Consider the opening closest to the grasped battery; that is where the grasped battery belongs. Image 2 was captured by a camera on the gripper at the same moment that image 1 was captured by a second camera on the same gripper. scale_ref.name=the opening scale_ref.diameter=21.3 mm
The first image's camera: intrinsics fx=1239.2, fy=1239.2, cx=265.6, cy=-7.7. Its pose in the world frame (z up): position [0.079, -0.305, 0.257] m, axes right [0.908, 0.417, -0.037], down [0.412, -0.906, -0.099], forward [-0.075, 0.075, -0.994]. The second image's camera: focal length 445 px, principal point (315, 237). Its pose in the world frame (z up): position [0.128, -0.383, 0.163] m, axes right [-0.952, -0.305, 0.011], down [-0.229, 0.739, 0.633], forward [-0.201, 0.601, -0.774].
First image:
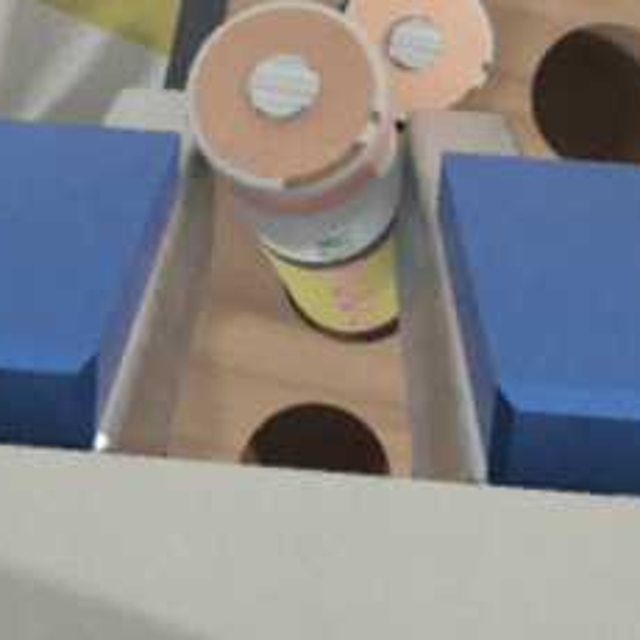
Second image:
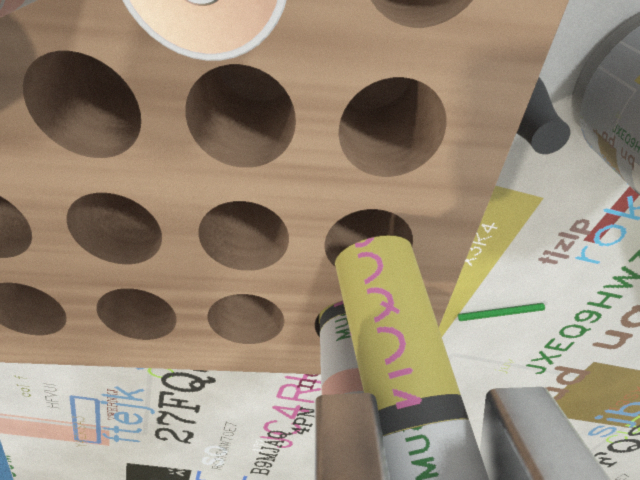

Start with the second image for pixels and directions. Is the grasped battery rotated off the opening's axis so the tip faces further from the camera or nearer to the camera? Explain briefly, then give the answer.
If it were straight, the grasped battery would be seen about 42° from end-on
It's seen about 63° from end-on
Its back end leans 63 - 42 = 21° further from the camera, so its tip points nearer to the camera
Answer: nearer

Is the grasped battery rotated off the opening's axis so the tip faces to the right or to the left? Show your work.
Tip at (372, 255)
30 mm back along its center line: (408, 384)
If it were straight, that would be at (390, 364)
The difference has a component of 15.1 px to the right
At about 5.26 px/mm, that's 15.1 / 5.26 = 2.9 mm
Its back end leans asin(2.9 / 30) = 6° that way, so its tip points to the left
Answer: left
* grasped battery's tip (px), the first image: (352, 264)
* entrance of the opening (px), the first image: (356, 265)
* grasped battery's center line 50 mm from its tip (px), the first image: (305, 144)
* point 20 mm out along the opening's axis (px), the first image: (362, 285)
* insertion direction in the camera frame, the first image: [0.04, 0.10, 0.99]
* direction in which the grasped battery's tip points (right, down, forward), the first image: [0.16, 0.44, 0.89]
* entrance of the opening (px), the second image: (368, 244)
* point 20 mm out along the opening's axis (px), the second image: (378, 307)
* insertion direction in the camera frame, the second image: [-0.01, -0.63, 0.77]
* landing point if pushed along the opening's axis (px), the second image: (371, 246)
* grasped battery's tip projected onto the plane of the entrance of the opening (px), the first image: (352, 261)

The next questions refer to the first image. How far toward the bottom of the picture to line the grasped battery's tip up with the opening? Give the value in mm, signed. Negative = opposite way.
+0.6

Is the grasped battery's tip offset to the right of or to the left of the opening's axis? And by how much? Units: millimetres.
left, 0.6 mm

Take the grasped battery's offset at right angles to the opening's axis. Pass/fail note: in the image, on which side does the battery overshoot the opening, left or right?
Left
